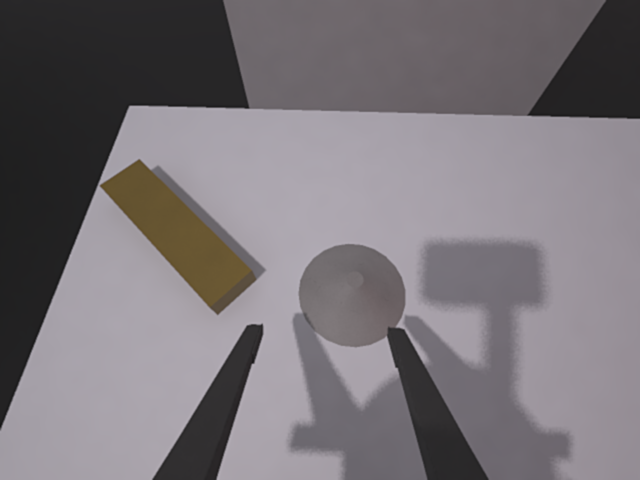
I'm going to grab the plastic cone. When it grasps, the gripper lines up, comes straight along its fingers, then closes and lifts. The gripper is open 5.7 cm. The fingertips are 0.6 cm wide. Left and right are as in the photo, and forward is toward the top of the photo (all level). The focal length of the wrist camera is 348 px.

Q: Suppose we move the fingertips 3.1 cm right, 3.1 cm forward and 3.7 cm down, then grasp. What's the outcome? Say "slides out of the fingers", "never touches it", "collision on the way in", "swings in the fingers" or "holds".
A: collision on the way in

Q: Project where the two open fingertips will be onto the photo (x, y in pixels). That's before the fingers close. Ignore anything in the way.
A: [329, 289] and [425, 292]
